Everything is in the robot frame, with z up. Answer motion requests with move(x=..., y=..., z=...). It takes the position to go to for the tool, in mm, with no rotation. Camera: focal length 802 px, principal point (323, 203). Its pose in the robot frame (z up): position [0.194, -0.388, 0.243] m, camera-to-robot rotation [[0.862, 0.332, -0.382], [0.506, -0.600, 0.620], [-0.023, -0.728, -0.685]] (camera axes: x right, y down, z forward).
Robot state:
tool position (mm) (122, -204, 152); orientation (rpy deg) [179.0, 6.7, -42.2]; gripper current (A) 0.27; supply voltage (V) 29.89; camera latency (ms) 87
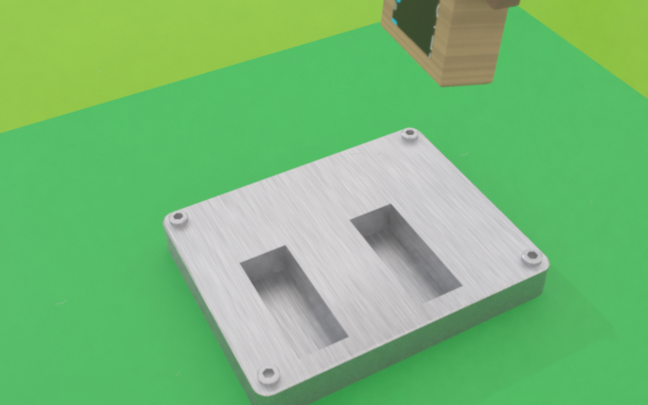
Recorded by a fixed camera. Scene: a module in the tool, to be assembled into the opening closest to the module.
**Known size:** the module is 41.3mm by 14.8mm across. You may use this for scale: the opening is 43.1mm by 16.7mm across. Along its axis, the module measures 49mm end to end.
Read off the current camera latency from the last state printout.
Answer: 87 ms
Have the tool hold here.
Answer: move(x=122, y=-204, z=152)
